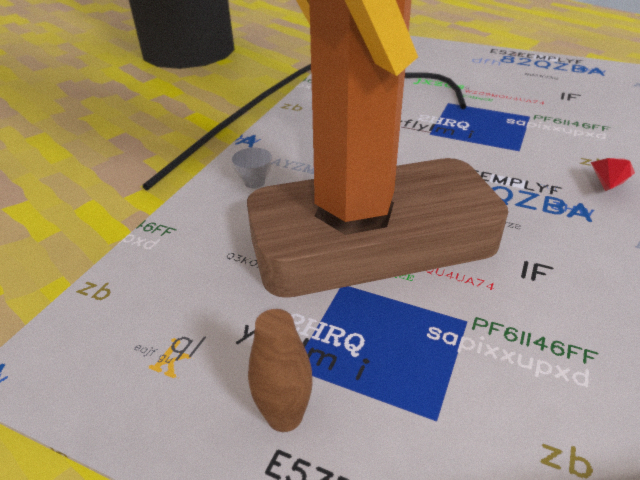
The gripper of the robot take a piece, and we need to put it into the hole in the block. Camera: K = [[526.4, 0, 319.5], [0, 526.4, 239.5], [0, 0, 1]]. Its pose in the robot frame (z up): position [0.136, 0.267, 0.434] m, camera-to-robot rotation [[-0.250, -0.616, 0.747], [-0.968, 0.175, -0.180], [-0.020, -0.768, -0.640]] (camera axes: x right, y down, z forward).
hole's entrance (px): (354, 209)
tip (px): (355, 197)
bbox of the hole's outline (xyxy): [315, 187, 393, 234]
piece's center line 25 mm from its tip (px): (356, 146)
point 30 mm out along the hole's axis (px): (356, 150)
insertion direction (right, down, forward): [0.02, 0.77, 0.64]
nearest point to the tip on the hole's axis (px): (355, 196)
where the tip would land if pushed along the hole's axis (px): (354, 210)
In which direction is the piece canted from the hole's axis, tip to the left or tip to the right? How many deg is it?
0°
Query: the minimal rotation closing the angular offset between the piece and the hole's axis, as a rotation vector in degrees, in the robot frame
[0, 0, 0]
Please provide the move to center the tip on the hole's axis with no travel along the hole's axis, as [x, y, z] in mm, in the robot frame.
[0.6, -0.2, 0.0]
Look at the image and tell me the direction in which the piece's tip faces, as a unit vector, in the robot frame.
[0.00, 0.01, -1.00]
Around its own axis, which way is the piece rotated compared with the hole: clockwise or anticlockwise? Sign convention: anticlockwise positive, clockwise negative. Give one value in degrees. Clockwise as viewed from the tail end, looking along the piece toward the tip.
0
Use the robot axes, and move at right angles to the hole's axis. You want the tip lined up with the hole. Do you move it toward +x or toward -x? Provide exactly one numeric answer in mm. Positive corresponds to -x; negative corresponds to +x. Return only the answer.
-0.6
